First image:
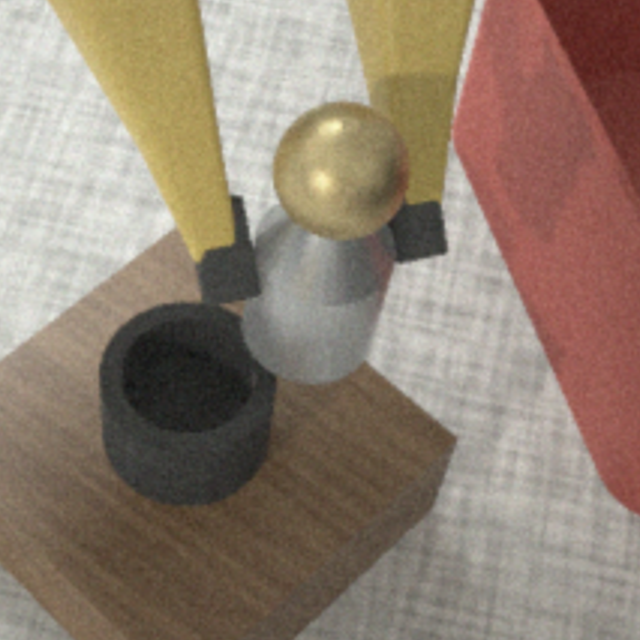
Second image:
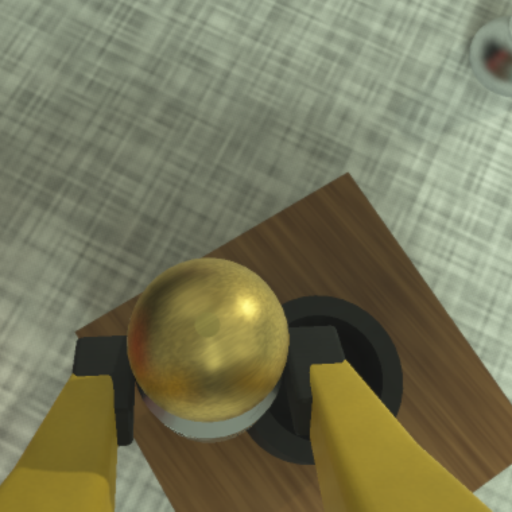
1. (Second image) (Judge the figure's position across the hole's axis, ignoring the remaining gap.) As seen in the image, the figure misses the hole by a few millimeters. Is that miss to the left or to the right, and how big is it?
To the left, 24 mm
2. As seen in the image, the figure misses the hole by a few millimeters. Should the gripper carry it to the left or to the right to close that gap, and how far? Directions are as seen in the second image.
To the right, 24 mm
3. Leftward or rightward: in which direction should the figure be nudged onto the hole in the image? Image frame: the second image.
Rightward
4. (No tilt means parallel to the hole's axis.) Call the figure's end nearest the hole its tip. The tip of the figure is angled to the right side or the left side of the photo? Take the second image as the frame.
It is angled to the right side.
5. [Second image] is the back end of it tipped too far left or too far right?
left
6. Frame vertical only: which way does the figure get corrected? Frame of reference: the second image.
Toward the top
